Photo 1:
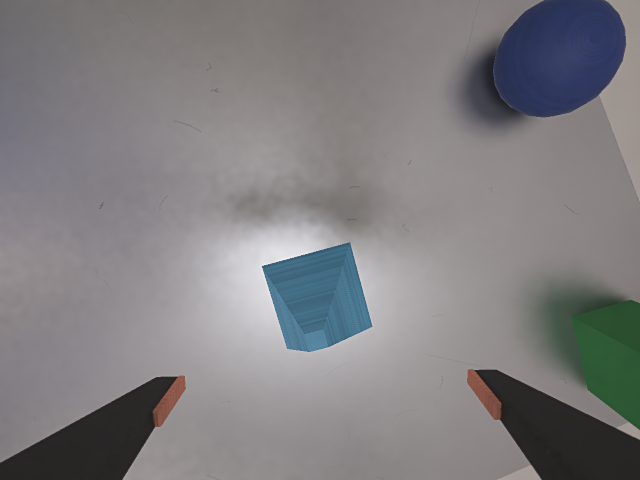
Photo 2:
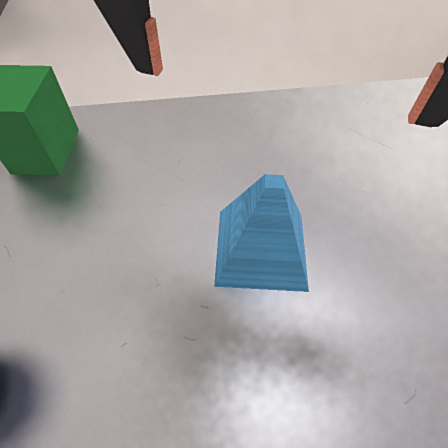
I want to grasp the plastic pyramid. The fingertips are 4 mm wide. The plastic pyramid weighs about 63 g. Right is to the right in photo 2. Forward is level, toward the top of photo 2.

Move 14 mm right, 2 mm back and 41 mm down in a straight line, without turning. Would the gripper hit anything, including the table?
No
